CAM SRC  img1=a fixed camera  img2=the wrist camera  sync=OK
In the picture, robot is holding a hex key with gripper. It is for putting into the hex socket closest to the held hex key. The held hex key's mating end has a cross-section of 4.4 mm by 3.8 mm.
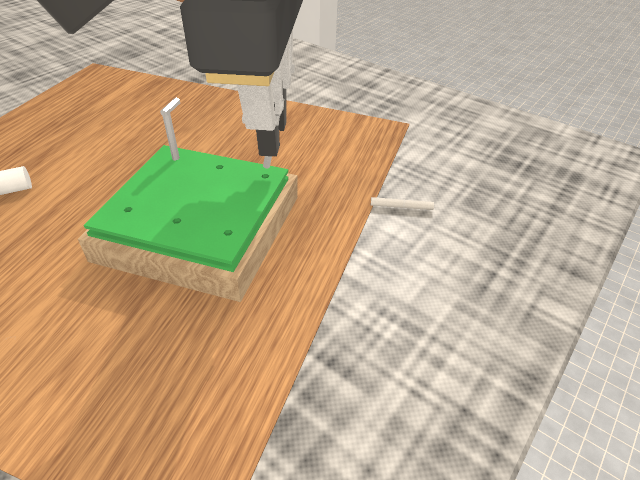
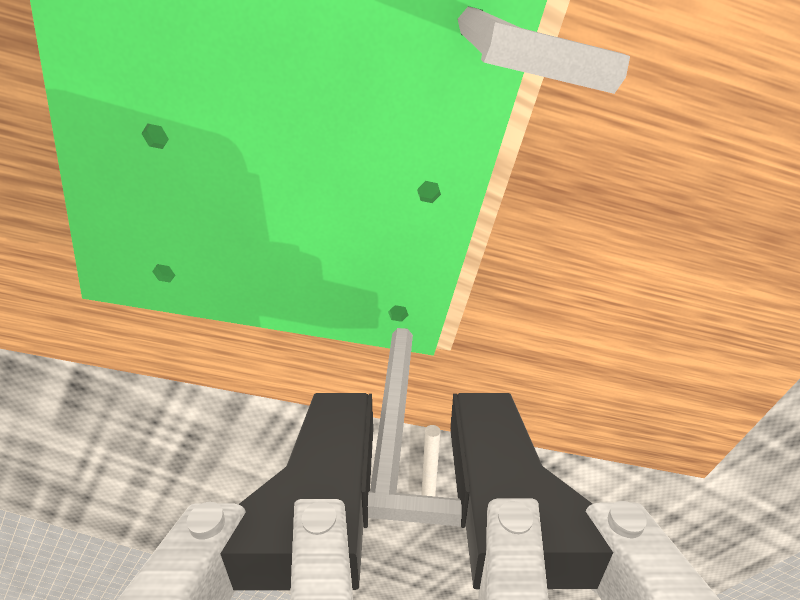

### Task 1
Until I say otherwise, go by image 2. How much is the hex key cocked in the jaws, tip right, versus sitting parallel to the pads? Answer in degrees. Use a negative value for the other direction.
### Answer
6
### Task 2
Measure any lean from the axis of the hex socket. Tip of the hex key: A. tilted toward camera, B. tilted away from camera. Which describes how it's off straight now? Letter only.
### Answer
A
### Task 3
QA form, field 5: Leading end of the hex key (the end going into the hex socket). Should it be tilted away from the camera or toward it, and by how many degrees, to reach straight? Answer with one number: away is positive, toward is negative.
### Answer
13°
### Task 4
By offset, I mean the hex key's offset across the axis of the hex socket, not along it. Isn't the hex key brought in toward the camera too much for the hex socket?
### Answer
No
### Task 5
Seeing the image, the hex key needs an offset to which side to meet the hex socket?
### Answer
The left
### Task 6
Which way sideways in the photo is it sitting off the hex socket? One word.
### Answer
right
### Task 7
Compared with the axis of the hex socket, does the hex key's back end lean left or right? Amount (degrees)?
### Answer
left, 6°
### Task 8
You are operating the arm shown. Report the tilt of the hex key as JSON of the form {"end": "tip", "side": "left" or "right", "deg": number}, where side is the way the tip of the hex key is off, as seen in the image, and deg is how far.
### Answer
{"end": "tip", "side": "right", "deg": 6}
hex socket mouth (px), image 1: (265, 176)
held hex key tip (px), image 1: (266, 166)
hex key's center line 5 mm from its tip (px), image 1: (267, 159)
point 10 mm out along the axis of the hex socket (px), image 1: (264, 161)
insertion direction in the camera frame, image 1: [-0.01, 0.74, 0.68]
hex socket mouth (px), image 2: (398, 313)
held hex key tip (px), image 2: (402, 333)
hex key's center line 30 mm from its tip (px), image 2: (386, 467)
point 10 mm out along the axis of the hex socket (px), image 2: (398, 341)
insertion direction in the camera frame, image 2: [-0.01, -0.55, 0.83]
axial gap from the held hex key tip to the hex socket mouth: 6 mm
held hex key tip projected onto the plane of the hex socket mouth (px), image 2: (402, 316)
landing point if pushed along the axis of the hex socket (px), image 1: (267, 175)
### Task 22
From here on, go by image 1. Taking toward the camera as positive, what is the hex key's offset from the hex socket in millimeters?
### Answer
-1 mm
